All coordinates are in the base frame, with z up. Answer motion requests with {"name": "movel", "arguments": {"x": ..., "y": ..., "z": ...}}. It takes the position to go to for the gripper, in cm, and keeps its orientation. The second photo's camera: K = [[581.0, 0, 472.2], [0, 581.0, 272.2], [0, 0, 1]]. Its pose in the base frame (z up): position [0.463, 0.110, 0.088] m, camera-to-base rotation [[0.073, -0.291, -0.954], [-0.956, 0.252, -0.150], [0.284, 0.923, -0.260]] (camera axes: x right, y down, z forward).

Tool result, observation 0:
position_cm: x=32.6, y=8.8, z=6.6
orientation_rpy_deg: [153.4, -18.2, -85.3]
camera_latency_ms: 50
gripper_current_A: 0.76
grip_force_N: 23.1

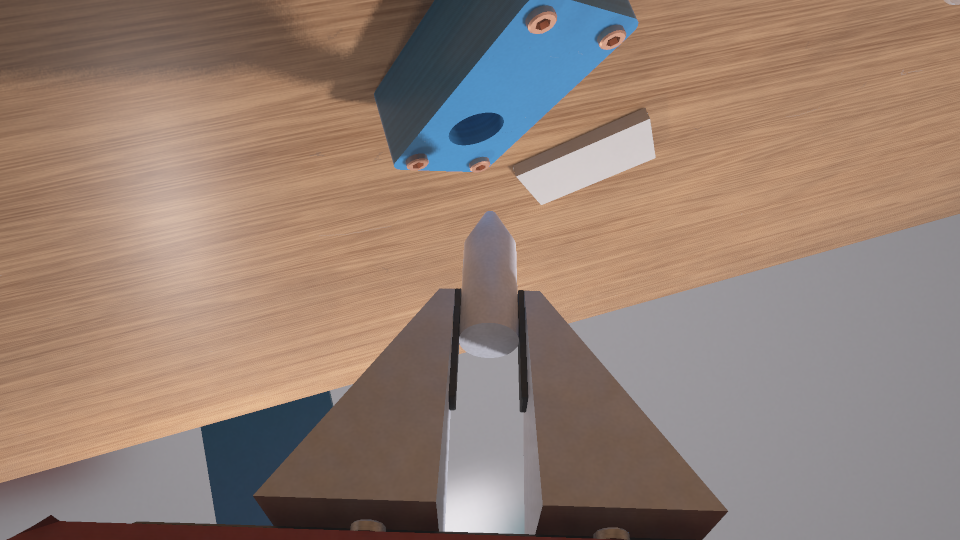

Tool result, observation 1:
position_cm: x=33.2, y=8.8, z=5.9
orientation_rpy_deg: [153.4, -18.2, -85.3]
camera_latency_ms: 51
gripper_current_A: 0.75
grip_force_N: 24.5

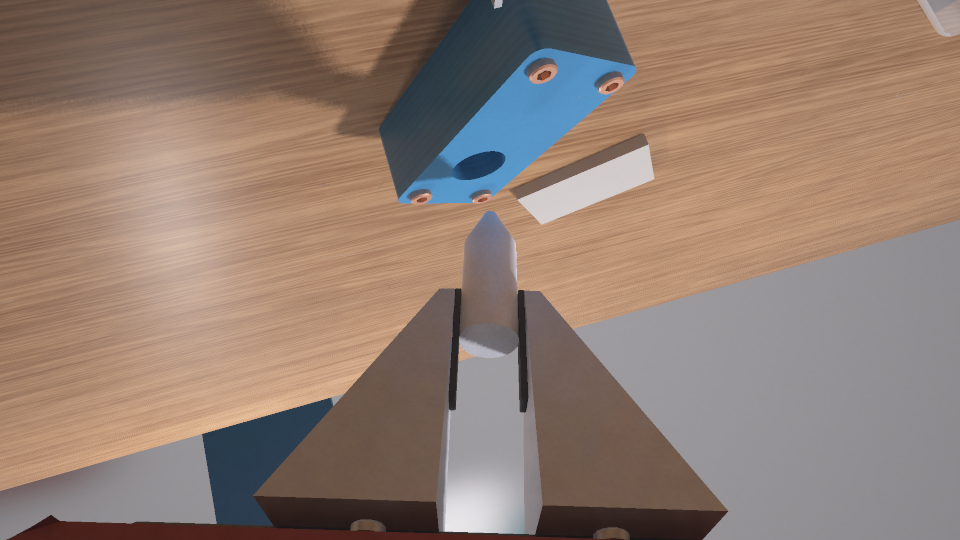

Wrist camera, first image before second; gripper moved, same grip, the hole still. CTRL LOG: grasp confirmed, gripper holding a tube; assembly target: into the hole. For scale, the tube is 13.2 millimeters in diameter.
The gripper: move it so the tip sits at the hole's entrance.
{"name": "movel", "arguments": {"x": 33.6, "y": 8.8, "z": 4.6}}
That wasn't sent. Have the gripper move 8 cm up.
{"name": "movel", "arguments": {"x": 33.2, "y": 8.8, "z": 13.9}}
